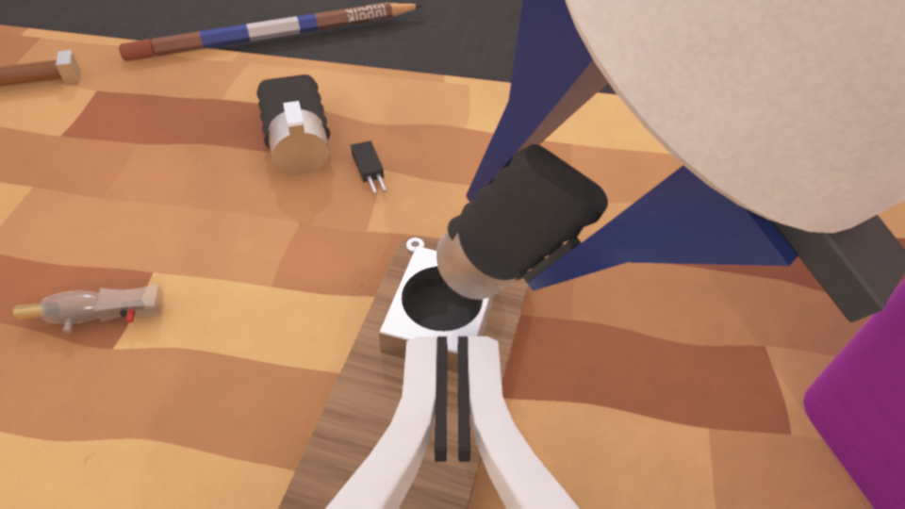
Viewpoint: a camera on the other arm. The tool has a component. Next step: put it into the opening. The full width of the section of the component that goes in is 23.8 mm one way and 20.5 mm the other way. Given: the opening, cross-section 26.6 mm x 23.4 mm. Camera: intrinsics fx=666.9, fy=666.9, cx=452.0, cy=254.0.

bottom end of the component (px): (468, 265)
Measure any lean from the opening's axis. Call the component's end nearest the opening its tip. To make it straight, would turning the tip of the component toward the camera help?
Yes
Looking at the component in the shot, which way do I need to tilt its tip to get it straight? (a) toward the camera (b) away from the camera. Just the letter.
a
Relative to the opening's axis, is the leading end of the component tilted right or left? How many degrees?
27° left
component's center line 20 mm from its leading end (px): (510, 228)
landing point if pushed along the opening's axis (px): (465, 304)
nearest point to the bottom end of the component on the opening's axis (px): (443, 257)
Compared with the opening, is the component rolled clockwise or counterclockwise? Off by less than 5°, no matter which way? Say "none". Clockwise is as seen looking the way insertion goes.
none
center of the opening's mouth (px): (442, 297)
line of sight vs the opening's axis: 37°
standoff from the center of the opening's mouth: 17.4 mm
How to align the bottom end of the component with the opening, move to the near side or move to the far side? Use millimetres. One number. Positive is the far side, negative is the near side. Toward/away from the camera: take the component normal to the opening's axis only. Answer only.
+2.1
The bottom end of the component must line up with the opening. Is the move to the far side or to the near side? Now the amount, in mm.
2.1 mm to the far side
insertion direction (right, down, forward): [-0.03, 0.65, 0.76]
